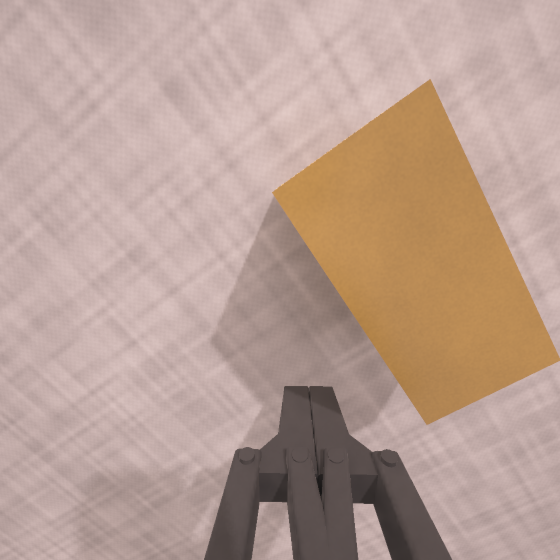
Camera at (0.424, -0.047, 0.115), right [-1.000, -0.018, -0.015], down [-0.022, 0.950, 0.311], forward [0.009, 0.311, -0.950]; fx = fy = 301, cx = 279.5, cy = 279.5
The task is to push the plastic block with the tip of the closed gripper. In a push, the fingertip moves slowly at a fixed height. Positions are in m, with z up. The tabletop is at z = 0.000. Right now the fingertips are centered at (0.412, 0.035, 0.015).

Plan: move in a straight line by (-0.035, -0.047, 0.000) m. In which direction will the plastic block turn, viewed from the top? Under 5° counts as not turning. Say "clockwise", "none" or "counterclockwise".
counterclockwise

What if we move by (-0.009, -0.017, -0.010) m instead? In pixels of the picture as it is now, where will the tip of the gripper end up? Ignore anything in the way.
(330, 349)

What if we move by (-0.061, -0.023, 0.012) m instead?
(495, 370)

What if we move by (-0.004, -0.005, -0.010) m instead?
(315, 371)
